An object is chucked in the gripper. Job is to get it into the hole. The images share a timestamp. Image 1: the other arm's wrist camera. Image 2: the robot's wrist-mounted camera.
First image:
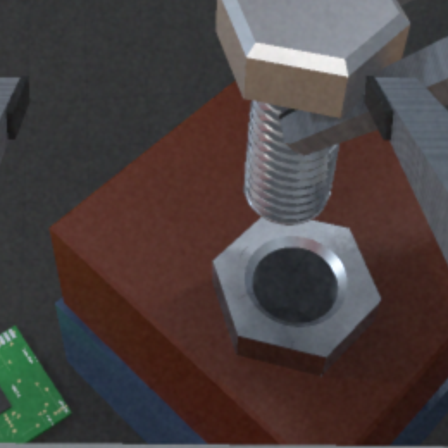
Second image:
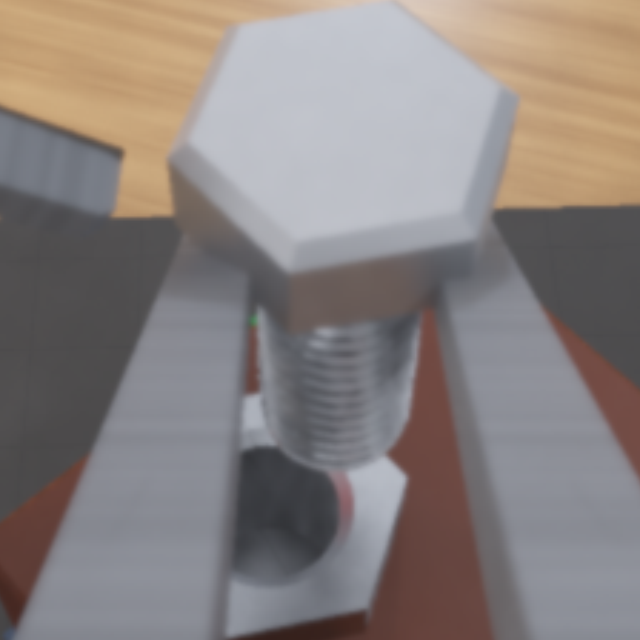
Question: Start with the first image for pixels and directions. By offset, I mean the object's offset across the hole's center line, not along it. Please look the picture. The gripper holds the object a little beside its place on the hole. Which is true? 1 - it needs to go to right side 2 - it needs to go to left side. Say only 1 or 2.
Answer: 1

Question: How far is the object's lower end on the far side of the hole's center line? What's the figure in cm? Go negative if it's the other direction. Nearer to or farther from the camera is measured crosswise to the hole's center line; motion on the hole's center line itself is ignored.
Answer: 0.82

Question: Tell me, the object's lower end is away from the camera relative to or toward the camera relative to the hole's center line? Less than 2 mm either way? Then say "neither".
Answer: away
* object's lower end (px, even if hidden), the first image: [286, 191]
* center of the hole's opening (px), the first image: [295, 280]
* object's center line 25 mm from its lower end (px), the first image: [295, 124]
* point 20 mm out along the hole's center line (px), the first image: [303, 236]
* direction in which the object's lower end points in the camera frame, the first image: [0.02, 0.65, 0.76]
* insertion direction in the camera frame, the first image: [0.02, 0.65, 0.76]
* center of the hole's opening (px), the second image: [268, 504]
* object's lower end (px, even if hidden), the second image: [334, 407]
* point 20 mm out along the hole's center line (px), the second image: [265, 445]
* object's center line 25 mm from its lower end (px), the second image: [338, 311]
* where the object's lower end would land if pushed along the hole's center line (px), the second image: [331, 484]
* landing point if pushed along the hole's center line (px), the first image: [278, 247]
